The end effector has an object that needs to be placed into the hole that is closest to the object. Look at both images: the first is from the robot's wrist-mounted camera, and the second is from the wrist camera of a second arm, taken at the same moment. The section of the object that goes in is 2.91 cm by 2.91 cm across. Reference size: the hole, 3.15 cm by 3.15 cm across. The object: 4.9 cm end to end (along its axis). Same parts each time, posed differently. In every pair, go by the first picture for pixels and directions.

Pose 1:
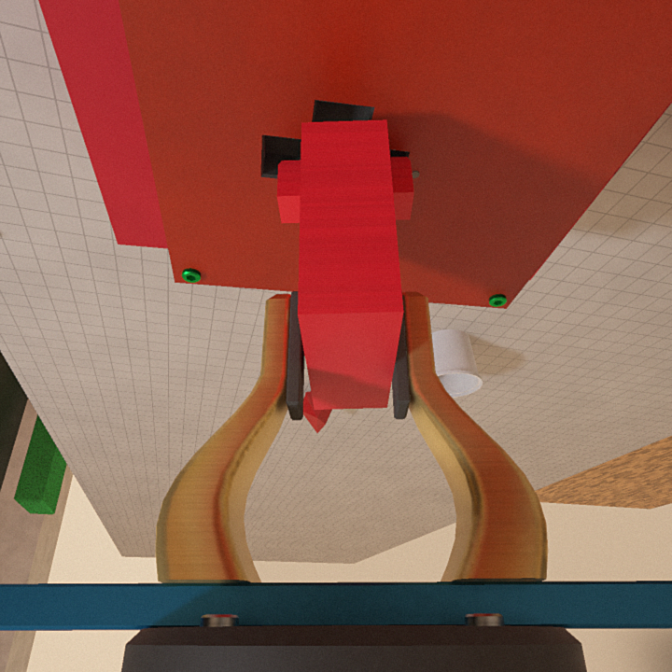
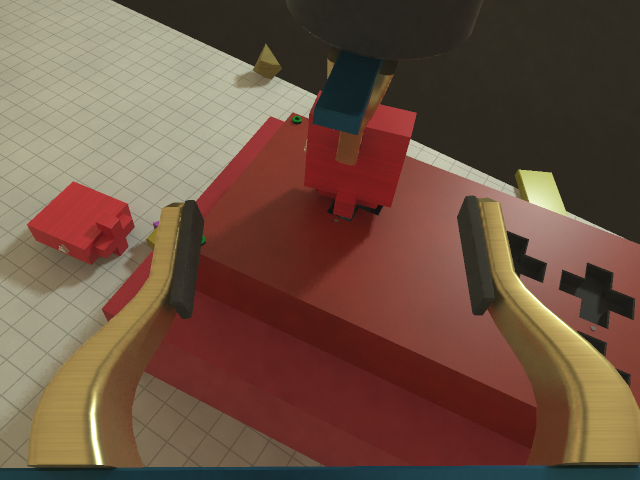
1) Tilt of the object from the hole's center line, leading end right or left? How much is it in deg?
1° left

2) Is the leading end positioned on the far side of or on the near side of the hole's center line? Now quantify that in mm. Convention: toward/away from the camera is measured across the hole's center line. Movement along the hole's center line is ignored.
1.0 mm to the far side

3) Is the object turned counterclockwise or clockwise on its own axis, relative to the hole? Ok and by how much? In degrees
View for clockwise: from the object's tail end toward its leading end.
10° counterclockwise

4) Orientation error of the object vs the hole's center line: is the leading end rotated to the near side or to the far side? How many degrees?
1° to the near side
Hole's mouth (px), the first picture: (333, 164)
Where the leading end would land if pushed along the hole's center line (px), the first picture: (344, 168)
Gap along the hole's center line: 1.5 mm

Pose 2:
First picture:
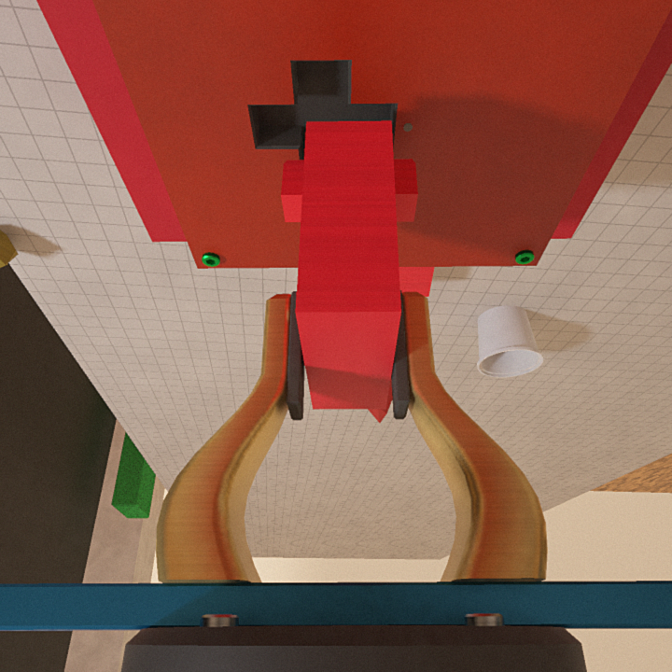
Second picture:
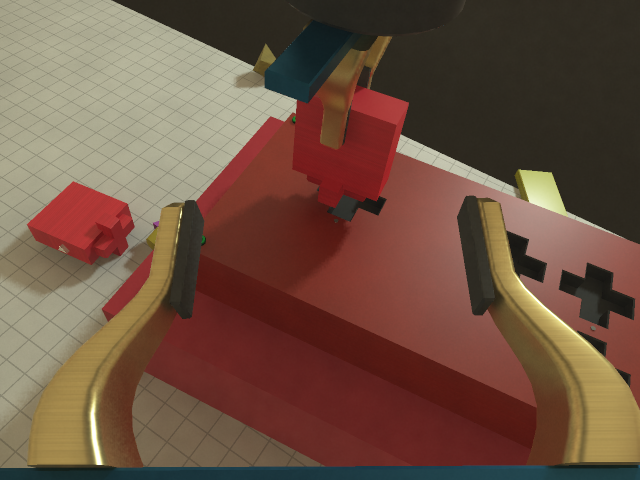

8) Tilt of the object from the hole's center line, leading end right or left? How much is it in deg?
1° right

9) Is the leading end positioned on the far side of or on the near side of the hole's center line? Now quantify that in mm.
5.8 mm to the far side

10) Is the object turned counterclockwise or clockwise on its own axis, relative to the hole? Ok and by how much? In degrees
1° counterclockwise

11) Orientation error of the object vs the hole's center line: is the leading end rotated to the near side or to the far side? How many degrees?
1° to the near side
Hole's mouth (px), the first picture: (323, 127)
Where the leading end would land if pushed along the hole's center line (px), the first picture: (348, 147)
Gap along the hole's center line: 8.4 mm

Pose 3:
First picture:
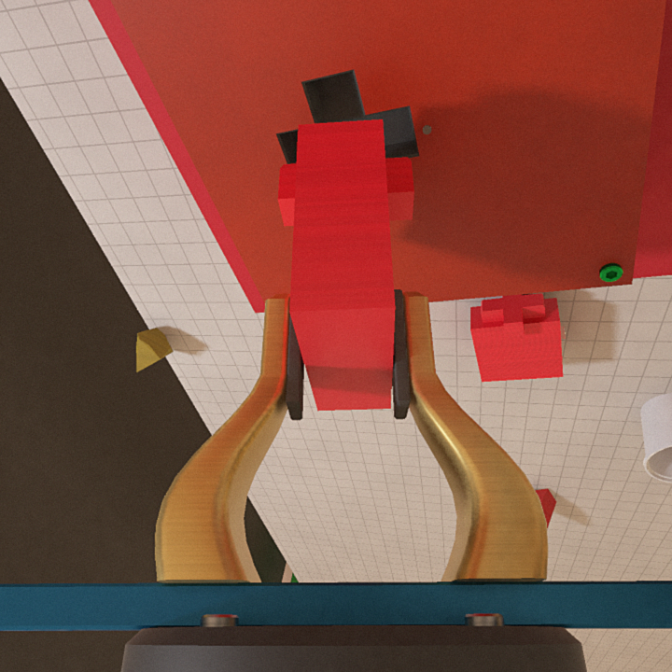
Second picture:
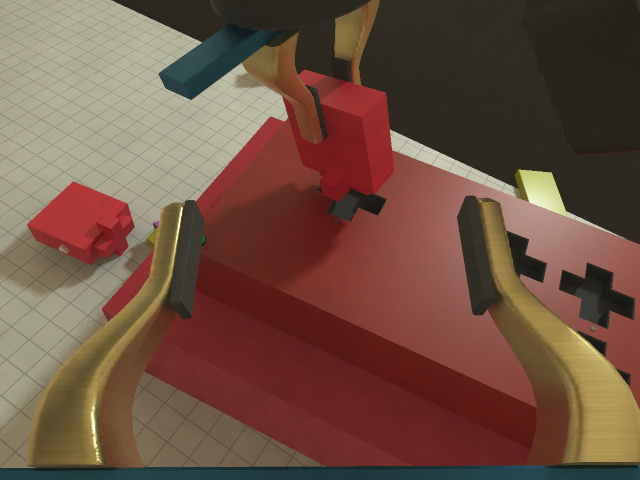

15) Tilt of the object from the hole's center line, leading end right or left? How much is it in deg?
13° left

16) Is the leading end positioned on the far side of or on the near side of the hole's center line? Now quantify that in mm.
1.8 mm to the far side

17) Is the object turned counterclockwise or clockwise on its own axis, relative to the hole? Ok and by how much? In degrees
13° clockwise

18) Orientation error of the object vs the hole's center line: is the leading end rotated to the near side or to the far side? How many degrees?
10° to the near side
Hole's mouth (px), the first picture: (346, 144)
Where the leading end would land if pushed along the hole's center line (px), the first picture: (352, 153)
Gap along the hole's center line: 9.6 mm
